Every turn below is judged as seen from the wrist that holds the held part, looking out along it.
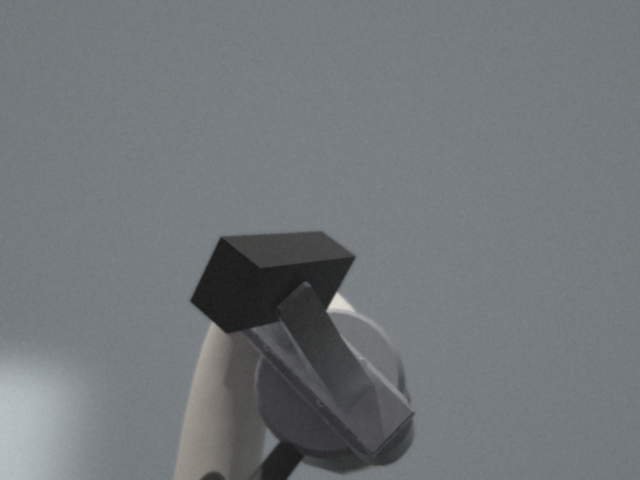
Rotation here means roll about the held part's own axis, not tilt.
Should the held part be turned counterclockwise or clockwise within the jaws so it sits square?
counterclockwise
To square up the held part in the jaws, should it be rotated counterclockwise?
yes
